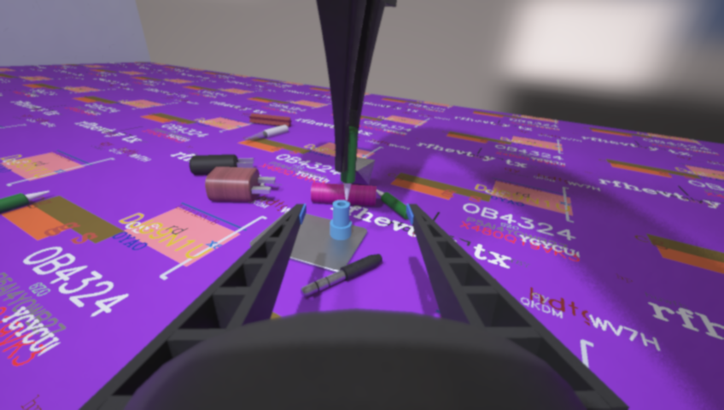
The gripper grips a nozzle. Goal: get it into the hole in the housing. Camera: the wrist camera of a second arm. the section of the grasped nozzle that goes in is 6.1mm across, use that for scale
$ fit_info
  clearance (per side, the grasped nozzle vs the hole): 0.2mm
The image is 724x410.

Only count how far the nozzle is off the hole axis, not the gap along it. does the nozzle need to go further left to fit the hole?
yes
